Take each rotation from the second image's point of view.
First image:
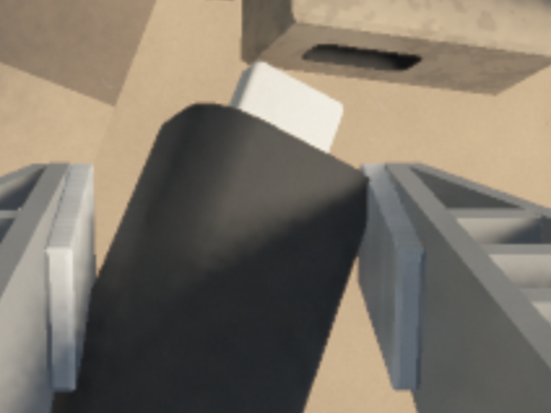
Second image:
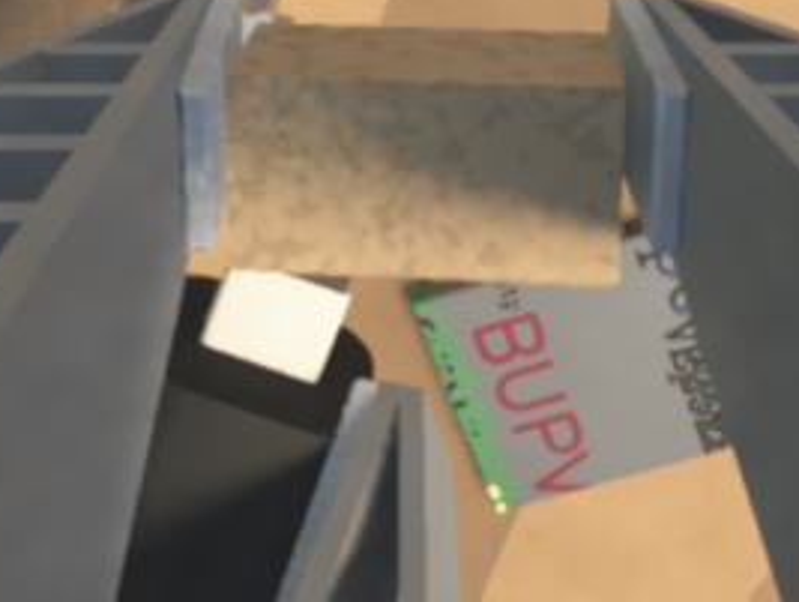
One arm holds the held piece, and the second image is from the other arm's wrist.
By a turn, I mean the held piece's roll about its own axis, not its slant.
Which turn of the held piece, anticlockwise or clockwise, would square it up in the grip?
Clockwise
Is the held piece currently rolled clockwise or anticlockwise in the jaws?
Anticlockwise
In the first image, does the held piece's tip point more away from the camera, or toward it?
Away
